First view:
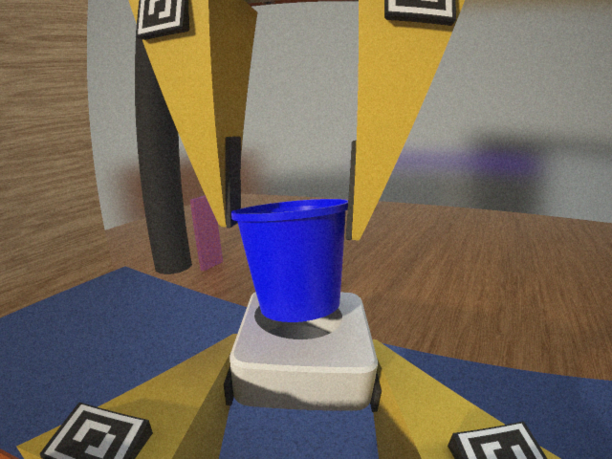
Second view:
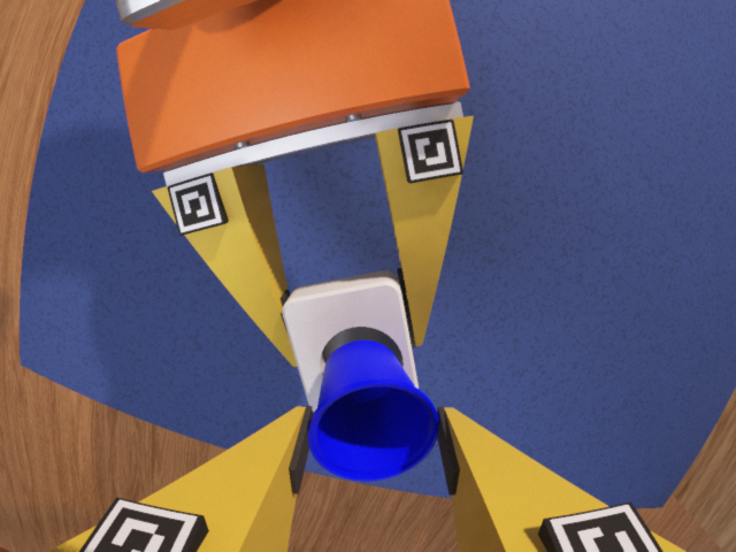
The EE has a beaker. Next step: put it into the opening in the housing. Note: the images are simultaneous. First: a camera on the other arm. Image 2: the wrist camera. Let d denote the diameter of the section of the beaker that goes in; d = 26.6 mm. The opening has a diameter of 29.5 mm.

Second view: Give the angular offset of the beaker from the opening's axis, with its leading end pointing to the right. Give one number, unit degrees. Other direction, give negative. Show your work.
Leading end at (361,373)
30 mm back along its center line: (373,429)
If it were straight, that would be at (357,421)
The difference has a component of 15.9 px to the right
At about 3.48 px/mm, that's 15.9 / 3.48 = 4.6 mm
Its back end leans asin(4.6 / 30) = 9° that way, so its leading end points to the left
=> -9
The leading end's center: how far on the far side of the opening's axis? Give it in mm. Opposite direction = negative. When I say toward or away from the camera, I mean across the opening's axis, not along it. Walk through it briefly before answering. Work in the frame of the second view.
The second view: leading end at (361,373), opening at (361,365)
The first view: leading end at (300,305), opening at (298,314)
Let g be the gap along the axis, d the offset away from the second view's camera, and s the offset to the right in the second view
s ≈ 0.1 mm
In the second view it looks 2.9 mm out along the axis: 0.45 g + 0.89 d = 2.9
In the first view it looks 3.1 mm out along the axis: 0.86 g + 0.49 d + 0.15 s = 3.1
Solving: g = 2.4 mm, d = 2.0 mm
=> 2.0
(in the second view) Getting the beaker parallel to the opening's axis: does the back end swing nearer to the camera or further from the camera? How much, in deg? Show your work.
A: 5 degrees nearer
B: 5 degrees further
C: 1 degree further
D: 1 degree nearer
Leading end at (361,373)
30 mm back along its center line: (373,429)
If it were straight, that would be at (357,421)
The difference has a component of 6.9 px further from the camera
At about 2.79 px/mm, that's 6.9 / 2.79 = 2.5 mm
Its back end leans asin(2.5 / 30) = 5° that way, so its leading end points nearer to the camera
=> A
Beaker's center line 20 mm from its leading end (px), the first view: (294,247)
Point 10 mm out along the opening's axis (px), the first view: (299,288)
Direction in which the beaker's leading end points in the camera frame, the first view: [0.09, 0.98, 0.17]
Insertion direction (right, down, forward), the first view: [-0.03, 0.96, 0.29]
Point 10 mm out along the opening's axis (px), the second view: (360,378)
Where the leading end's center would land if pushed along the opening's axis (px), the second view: (361,370)
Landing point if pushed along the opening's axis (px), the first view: (300,311)
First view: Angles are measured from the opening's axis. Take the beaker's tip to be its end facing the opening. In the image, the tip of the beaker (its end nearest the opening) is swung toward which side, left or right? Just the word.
right
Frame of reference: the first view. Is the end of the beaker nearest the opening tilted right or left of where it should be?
right
